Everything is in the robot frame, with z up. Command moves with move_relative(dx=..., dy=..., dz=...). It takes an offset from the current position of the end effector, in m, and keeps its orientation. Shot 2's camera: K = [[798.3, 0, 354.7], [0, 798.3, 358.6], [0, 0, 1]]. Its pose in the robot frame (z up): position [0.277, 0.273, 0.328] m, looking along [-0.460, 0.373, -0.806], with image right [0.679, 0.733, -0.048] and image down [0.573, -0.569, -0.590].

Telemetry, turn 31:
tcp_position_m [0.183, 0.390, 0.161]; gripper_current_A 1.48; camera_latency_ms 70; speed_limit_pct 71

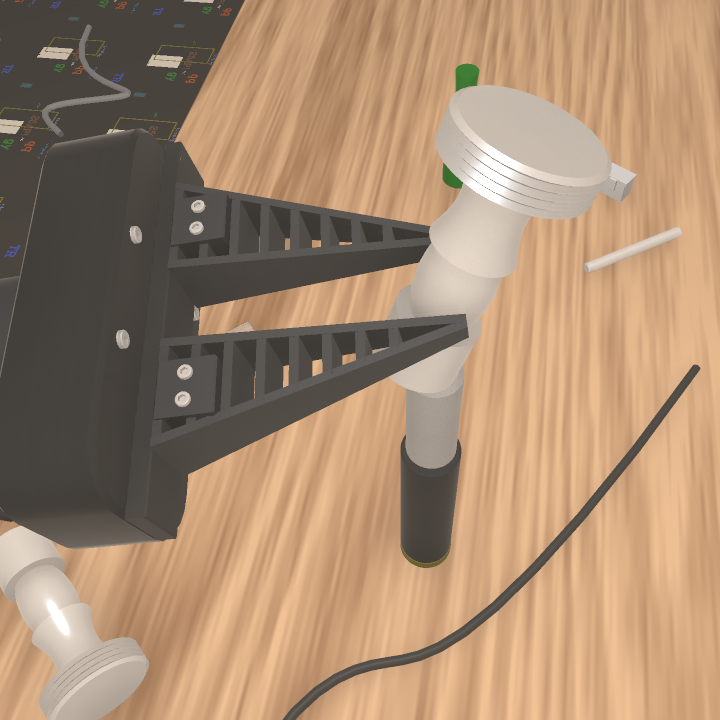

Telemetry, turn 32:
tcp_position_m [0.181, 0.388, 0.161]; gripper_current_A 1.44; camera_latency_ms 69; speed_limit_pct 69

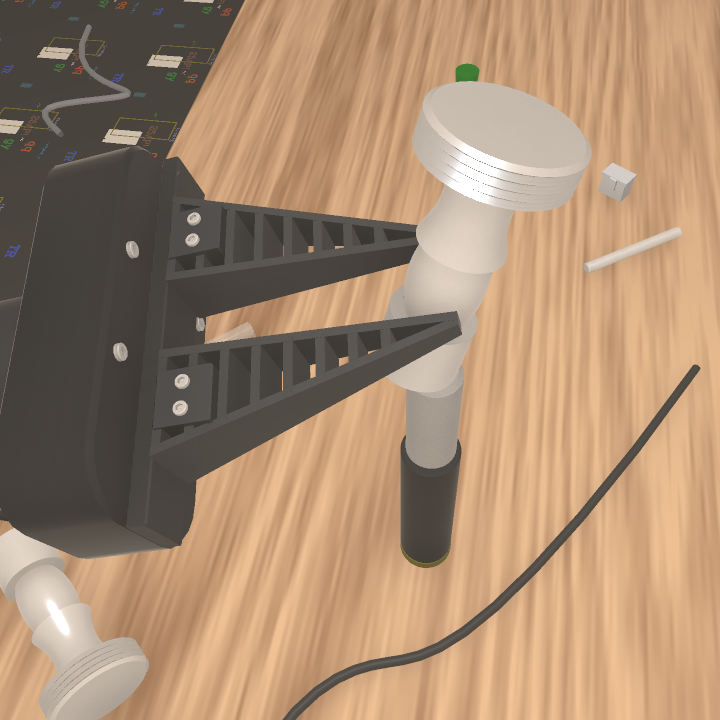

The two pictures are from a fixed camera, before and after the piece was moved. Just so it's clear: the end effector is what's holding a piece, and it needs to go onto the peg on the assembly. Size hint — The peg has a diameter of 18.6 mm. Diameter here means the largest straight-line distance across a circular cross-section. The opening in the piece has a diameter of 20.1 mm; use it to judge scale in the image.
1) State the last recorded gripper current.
1.44 A

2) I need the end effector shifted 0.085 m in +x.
move_relative(dx=0.085, dy=0.000, dz=0.000)

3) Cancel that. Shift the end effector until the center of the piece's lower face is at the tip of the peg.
move_relative(dx=0.002, dy=0.008, dz=-0.011)

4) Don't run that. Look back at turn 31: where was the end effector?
[0.183, 0.390, 0.161]

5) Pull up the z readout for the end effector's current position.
0.161 m
